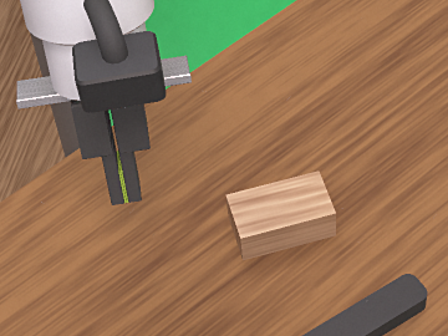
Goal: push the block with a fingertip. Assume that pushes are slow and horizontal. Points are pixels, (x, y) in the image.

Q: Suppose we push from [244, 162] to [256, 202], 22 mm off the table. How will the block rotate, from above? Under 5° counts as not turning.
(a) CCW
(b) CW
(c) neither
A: a
